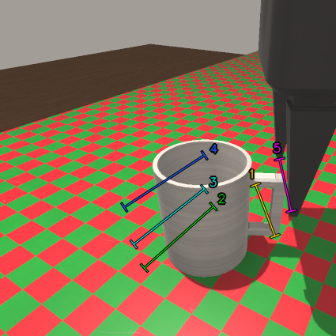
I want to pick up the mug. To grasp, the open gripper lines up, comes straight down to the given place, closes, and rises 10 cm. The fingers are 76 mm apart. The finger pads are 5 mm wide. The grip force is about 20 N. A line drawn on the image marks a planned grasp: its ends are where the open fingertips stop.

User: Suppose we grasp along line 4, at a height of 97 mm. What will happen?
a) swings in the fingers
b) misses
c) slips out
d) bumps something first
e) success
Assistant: b
